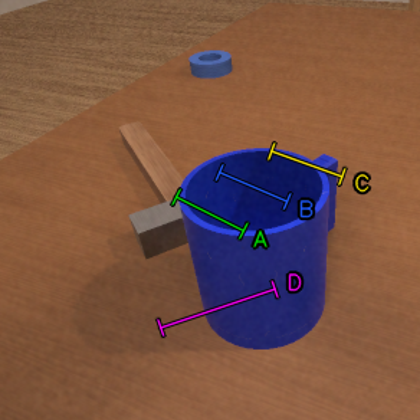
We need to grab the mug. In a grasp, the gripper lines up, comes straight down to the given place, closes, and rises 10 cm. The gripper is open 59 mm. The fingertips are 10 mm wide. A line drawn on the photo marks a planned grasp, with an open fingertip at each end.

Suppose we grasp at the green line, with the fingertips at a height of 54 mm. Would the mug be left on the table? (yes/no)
no
